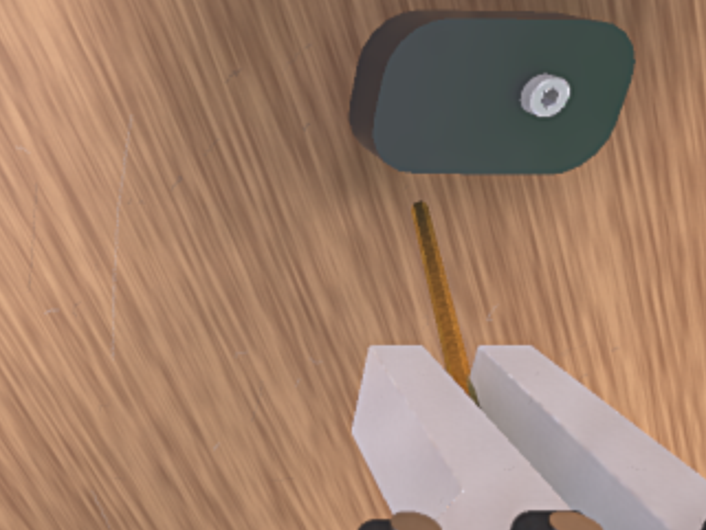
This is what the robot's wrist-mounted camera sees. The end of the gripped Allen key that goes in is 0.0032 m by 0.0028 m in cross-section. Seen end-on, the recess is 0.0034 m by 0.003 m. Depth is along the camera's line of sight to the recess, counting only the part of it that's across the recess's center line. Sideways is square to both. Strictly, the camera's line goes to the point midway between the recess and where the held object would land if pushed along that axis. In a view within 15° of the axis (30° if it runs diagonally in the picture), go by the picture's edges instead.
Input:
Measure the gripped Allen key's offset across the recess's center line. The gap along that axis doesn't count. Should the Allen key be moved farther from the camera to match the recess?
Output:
Yes

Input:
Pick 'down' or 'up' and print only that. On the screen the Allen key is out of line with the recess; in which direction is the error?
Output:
down

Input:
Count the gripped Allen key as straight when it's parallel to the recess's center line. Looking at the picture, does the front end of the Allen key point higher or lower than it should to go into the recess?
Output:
higher

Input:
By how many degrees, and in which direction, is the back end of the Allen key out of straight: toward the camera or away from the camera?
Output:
8°, toward the camera

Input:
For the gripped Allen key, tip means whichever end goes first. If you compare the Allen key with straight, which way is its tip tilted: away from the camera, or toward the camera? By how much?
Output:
Away from the camera, 8 degrees

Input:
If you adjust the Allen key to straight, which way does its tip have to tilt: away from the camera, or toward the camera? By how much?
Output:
Toward the camera, 8 degrees
